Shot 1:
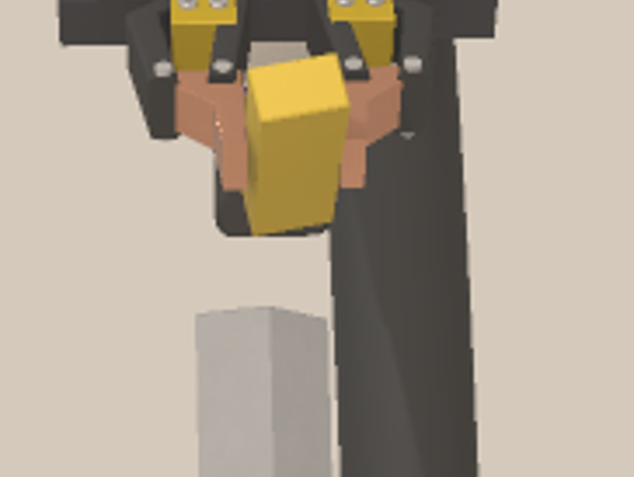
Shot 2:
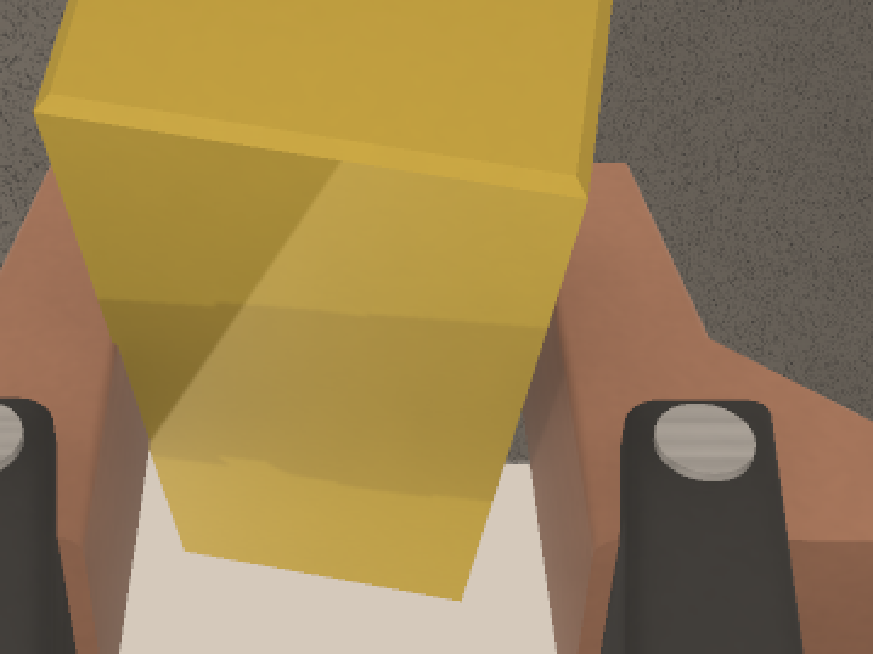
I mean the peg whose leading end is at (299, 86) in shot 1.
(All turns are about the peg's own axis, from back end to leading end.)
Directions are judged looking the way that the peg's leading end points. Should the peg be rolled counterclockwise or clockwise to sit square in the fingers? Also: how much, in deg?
10° counterclockwise
